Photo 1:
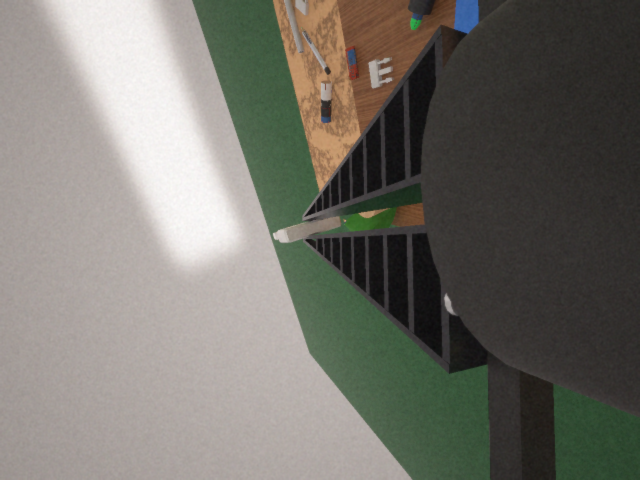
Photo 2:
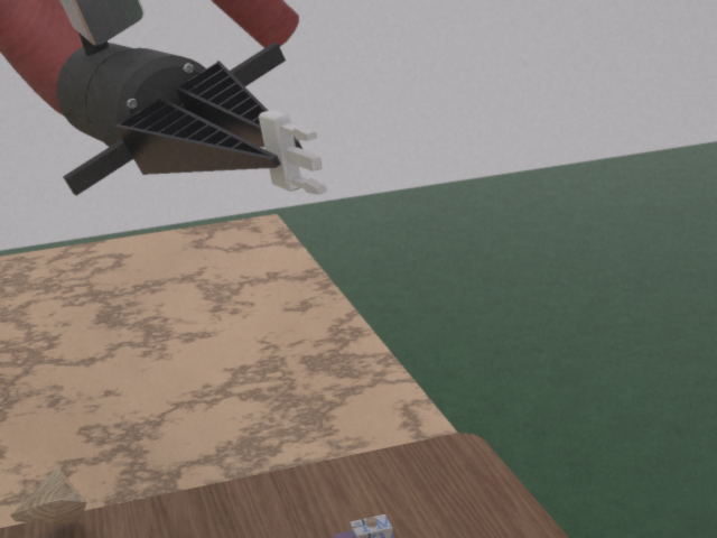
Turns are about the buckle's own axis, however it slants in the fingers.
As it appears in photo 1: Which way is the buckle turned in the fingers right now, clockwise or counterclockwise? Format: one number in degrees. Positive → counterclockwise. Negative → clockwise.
15.9
